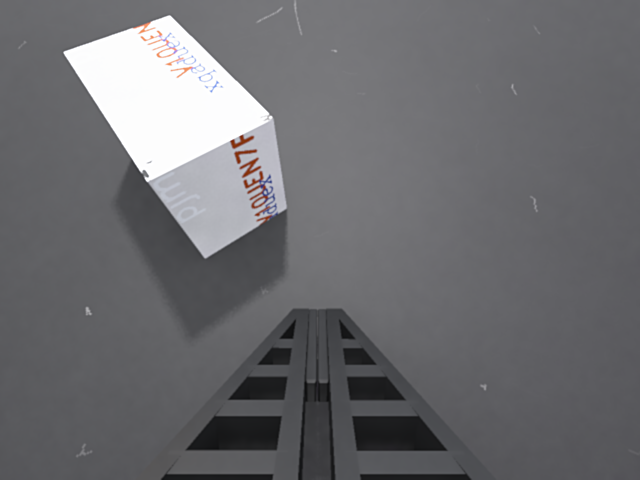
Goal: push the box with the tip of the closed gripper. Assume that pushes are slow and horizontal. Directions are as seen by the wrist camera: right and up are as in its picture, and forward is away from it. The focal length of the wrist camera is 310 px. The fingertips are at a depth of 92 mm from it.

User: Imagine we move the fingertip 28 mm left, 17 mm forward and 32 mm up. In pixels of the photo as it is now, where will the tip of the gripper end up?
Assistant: (238, 215)

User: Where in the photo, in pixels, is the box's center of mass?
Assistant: (187, 139)

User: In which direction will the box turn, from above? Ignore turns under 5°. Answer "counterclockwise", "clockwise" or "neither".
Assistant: neither
